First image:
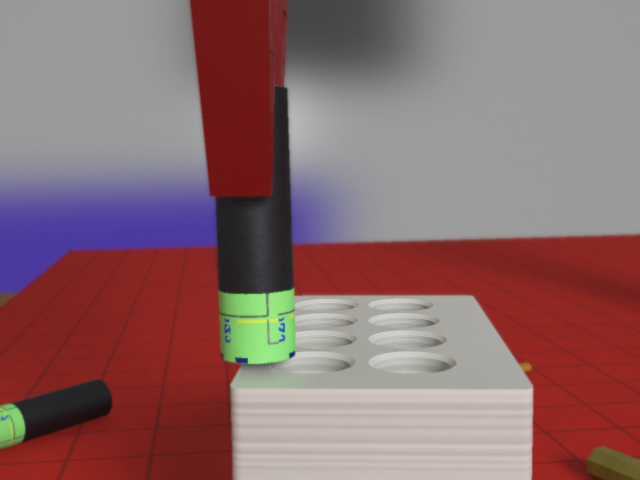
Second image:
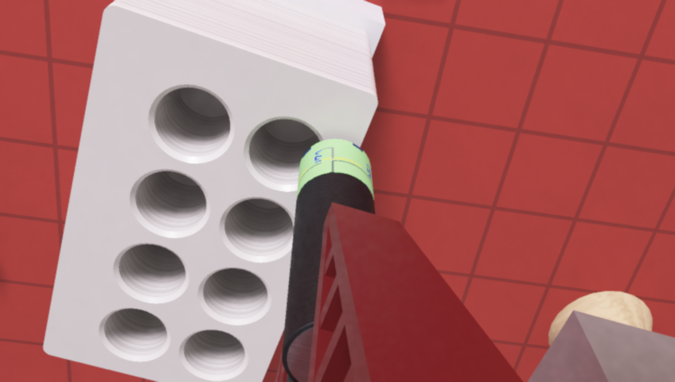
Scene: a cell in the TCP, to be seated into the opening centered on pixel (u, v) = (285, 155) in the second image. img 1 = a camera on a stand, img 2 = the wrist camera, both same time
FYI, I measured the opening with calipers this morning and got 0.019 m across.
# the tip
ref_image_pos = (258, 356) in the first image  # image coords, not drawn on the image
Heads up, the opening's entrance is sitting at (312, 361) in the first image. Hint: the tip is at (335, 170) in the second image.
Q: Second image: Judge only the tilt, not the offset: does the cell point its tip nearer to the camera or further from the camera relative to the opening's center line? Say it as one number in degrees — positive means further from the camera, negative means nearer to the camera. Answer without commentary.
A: -2

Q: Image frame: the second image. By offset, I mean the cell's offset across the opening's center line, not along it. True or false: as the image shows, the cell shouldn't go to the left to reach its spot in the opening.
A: False

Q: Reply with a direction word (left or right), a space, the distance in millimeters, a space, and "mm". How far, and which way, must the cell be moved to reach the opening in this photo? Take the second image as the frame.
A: left 13 mm

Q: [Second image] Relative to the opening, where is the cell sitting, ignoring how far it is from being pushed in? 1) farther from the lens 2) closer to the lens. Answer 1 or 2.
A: 1
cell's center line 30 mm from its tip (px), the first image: (254, 234)
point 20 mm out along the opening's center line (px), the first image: (311, 281)
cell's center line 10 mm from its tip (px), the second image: (335, 190)
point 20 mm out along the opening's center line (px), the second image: (279, 194)
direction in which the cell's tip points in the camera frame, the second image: [-0.01, -0.52, 0.85]
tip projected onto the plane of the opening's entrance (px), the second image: (335, 167)
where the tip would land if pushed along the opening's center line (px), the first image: (258, 362)
